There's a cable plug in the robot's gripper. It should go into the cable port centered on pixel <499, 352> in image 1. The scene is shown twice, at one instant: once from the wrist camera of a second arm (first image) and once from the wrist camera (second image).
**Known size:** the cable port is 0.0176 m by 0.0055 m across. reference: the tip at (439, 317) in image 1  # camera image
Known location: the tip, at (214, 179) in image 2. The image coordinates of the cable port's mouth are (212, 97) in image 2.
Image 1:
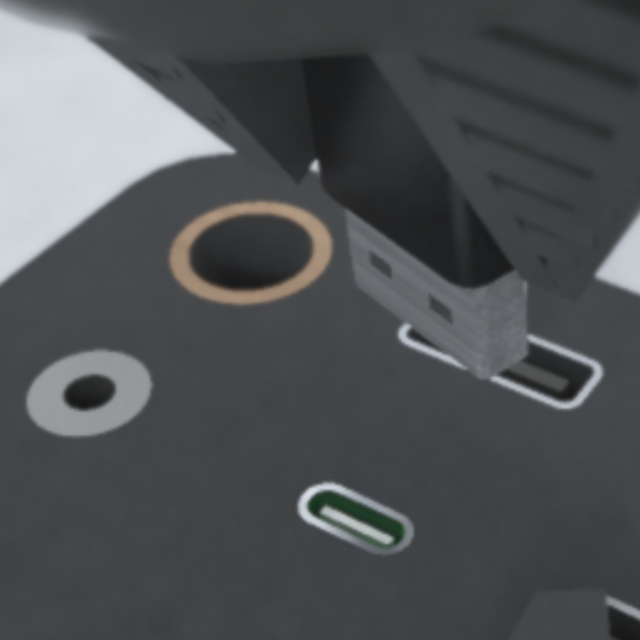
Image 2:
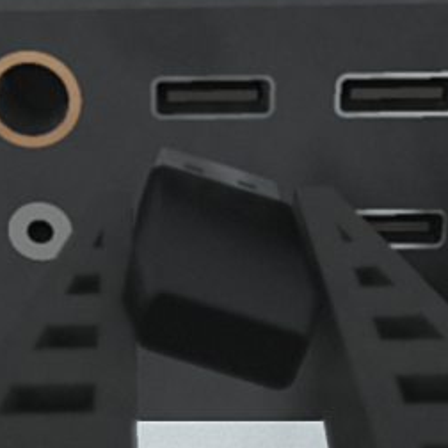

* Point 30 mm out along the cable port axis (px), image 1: (499, 64)
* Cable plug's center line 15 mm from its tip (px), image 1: (425, 163)
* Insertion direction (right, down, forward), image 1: [-0.03, 0.71, 0.71]
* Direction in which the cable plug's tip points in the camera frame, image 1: [0.01, 0.72, 0.69]
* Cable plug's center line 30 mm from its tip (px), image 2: (219, 298)
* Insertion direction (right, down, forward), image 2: [0.03, -0.29, 0.96]
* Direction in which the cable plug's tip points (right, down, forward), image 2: [0.08, -0.29, 0.95]
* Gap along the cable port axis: 10.8 mm
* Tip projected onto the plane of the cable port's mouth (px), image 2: (209, 150)
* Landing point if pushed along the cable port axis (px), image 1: (443, 410)
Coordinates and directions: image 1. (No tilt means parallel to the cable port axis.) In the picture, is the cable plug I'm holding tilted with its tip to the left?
No
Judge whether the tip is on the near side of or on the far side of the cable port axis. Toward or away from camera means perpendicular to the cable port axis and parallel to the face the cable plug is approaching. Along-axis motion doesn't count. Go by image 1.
Near side
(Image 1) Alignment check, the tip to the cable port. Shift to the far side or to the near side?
Far side
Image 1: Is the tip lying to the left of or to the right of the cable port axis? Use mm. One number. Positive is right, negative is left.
-5.1
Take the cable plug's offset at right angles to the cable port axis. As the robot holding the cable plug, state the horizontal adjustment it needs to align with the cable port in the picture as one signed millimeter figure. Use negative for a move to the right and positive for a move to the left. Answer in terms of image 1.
-5.1 mm
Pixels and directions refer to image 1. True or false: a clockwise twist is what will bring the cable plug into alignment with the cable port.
False
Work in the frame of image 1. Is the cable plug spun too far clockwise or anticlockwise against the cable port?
clockwise
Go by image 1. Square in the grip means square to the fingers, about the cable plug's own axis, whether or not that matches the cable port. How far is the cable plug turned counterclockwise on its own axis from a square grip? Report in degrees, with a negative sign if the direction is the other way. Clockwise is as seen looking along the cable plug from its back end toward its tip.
-18
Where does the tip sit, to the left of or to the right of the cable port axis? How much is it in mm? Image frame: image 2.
Left, 2.0 mm
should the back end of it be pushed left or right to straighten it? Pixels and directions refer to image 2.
right
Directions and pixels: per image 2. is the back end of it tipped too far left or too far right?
left
